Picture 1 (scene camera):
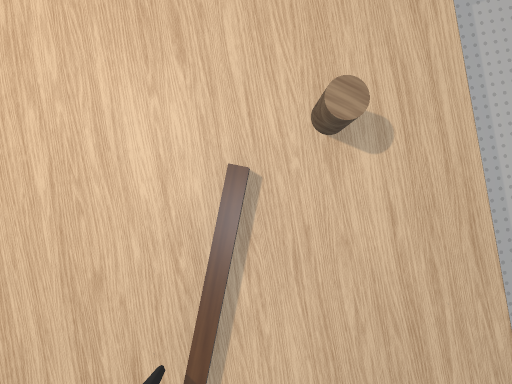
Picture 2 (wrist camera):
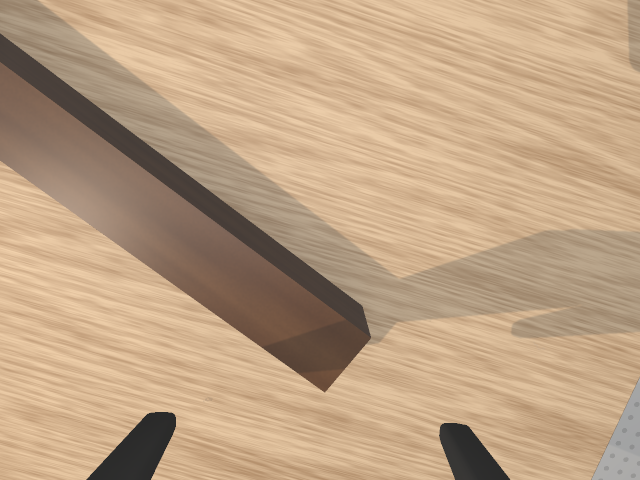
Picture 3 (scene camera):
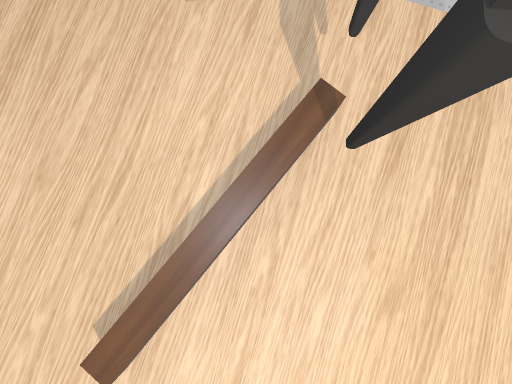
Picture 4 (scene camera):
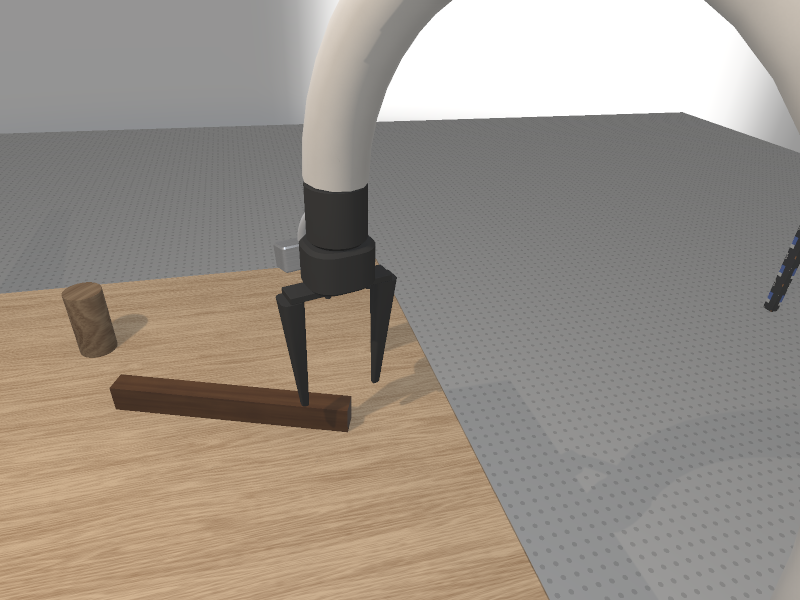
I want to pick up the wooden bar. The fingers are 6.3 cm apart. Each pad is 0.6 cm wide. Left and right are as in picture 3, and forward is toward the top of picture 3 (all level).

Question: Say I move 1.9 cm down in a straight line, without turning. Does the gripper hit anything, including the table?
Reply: No.
